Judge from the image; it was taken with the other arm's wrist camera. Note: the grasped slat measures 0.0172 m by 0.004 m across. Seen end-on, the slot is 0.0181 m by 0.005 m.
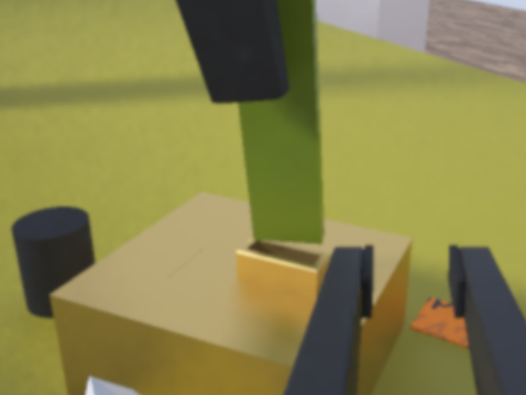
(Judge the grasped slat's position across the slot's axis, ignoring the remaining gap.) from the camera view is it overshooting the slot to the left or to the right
to the right
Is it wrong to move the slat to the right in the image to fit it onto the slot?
Yes
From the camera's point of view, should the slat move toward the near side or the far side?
Toward the near side.
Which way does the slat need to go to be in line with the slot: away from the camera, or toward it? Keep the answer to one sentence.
It needs to go toward the camera.
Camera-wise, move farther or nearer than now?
Nearer
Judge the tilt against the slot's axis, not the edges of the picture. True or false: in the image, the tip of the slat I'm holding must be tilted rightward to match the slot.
False
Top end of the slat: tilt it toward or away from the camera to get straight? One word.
away
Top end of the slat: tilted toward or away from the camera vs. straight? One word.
toward
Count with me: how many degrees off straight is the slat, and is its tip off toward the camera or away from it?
8 degrees, away from the camera.
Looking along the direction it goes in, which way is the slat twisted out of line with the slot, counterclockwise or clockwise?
It's twisted 14° counterclockwise out of line.
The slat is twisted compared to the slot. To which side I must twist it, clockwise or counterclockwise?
Clockwise
